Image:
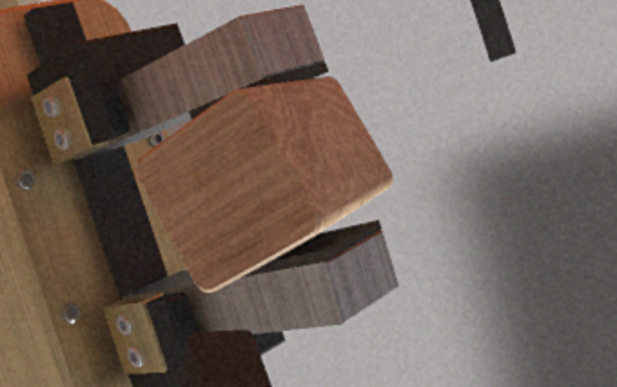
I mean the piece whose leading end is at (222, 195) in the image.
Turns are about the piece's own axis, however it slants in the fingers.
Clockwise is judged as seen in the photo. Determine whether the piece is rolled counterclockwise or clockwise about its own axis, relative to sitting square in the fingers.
Counterclockwise

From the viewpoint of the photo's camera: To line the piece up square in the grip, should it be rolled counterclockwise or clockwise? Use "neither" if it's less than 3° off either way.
Clockwise

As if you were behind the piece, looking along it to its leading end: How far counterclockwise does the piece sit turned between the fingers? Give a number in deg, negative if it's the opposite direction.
-13
